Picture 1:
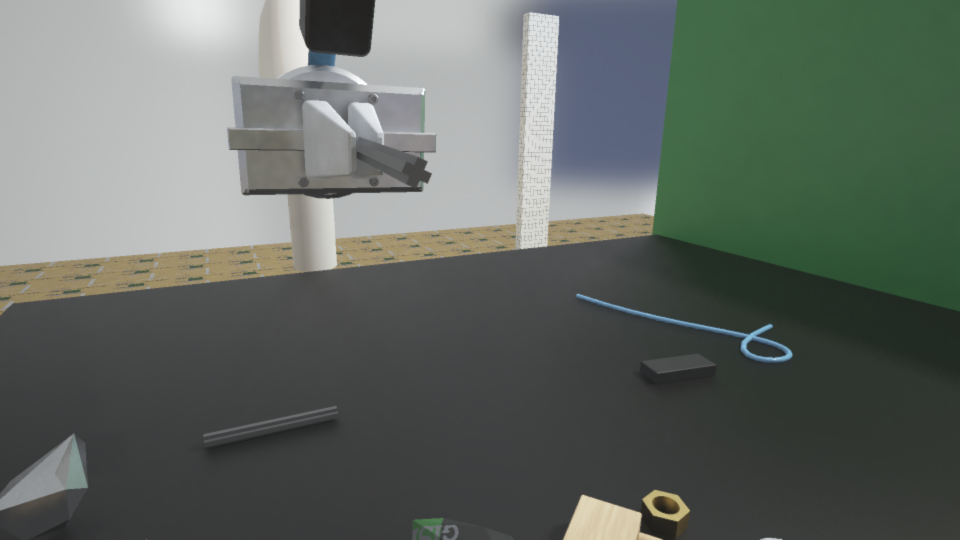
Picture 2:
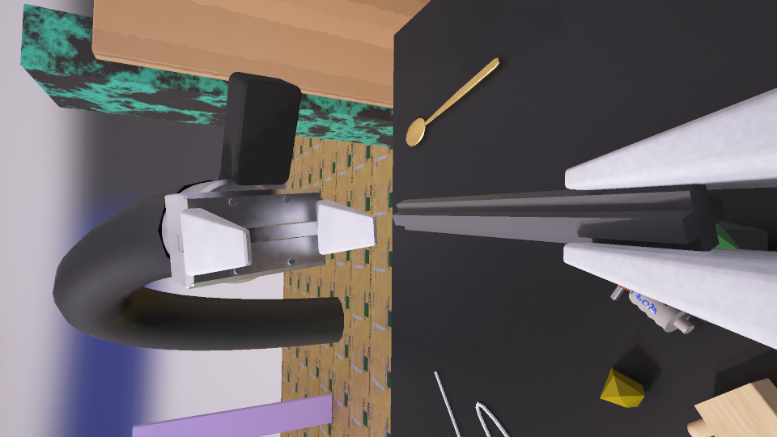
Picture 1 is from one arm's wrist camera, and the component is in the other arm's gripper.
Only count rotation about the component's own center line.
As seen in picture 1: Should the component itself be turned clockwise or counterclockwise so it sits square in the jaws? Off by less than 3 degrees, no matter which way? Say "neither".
Counterclockwise

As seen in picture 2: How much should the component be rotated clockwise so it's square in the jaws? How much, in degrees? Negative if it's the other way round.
23

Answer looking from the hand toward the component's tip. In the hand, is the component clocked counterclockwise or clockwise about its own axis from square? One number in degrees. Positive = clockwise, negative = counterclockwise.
-23

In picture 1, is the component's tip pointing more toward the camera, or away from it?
Toward

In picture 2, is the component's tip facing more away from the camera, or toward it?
Away
